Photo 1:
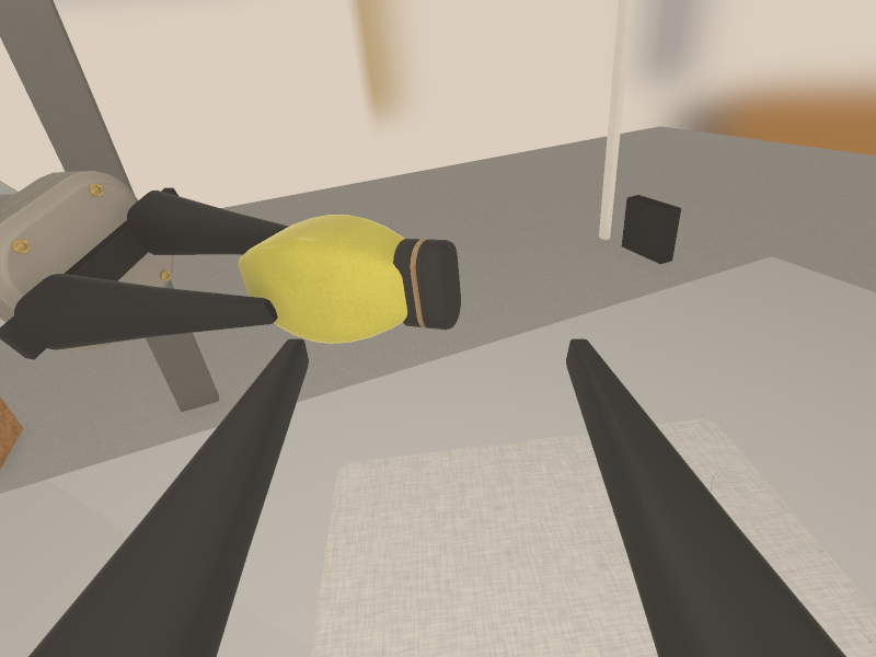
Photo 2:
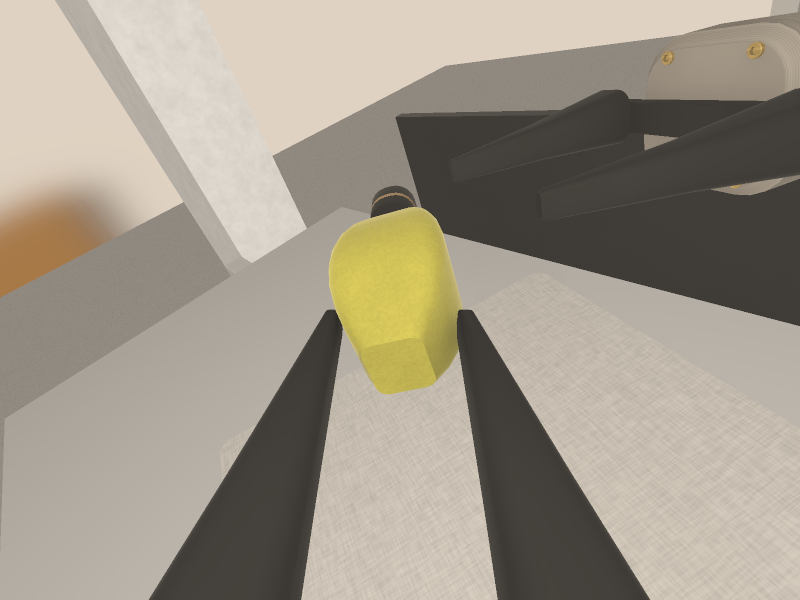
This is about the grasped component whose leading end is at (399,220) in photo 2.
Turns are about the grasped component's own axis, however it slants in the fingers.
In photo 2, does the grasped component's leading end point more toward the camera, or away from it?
Away
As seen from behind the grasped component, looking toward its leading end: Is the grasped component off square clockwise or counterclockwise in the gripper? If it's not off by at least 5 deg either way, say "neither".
Counterclockwise
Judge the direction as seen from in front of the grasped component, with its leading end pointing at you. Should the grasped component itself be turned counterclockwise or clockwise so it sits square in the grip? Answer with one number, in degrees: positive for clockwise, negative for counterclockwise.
-17
